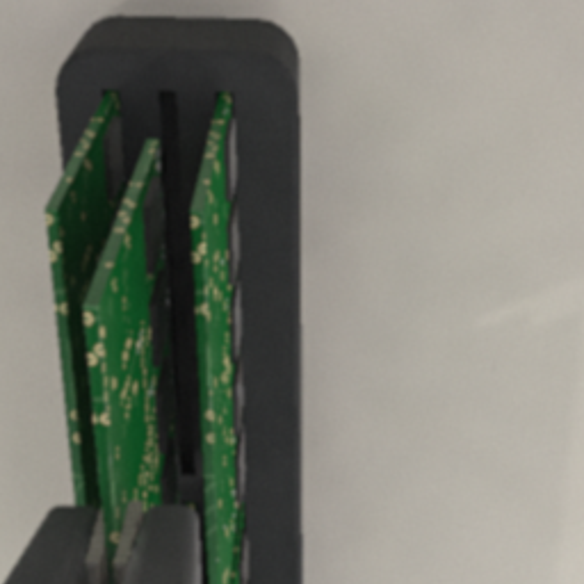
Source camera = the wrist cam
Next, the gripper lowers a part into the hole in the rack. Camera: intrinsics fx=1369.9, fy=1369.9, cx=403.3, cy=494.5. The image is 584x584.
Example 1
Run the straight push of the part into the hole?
Yes. It's lined up and straight, so guide it straight in.
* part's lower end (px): (166, 359)
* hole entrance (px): (178, 297)
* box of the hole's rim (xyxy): [158, 91, 195, 475]
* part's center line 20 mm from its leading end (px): (153, 415)
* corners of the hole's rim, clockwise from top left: (158, 91), (176, 91), (195, 475), (180, 475)
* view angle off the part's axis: 25 degrees
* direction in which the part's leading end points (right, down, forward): [-0.05, -0.50, 0.86]
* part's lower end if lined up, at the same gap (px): (164, 359)
